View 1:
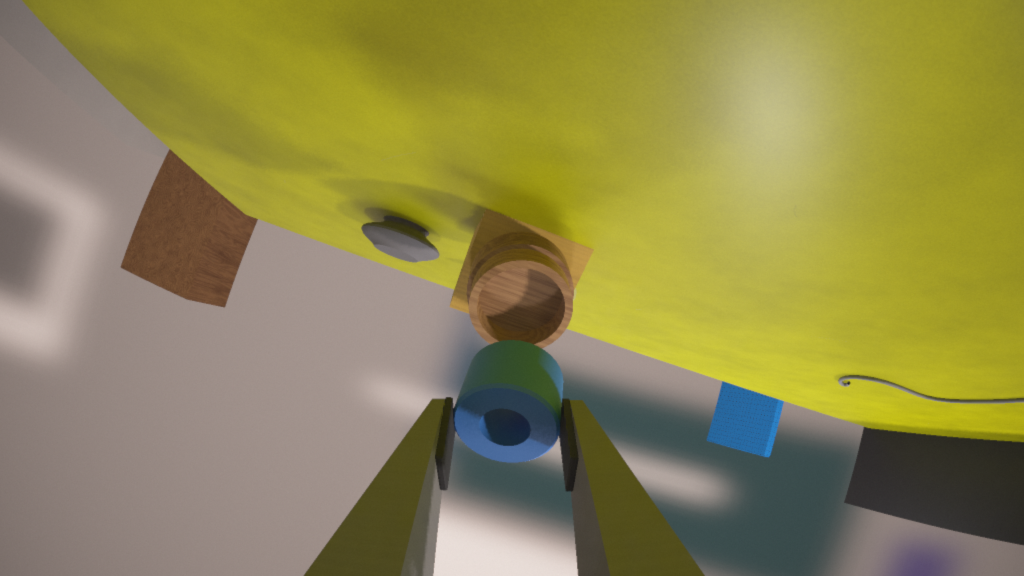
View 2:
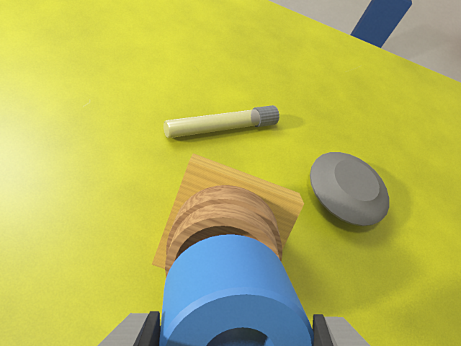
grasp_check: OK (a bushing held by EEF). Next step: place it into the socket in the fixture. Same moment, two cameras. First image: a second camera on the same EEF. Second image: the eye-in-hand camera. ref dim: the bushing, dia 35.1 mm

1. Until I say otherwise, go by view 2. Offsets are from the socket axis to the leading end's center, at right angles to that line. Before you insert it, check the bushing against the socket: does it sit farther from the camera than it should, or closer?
Closer
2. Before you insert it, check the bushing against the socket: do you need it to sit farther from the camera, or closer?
Farther
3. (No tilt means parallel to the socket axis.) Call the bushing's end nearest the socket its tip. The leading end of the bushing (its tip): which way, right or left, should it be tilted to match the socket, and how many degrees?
Right, 8°
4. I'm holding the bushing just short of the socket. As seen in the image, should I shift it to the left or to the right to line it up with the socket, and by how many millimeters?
To the left, 1.7 mm
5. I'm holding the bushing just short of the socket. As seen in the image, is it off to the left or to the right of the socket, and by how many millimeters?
To the right, 1.7 mm
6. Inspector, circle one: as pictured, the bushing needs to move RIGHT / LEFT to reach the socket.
Left
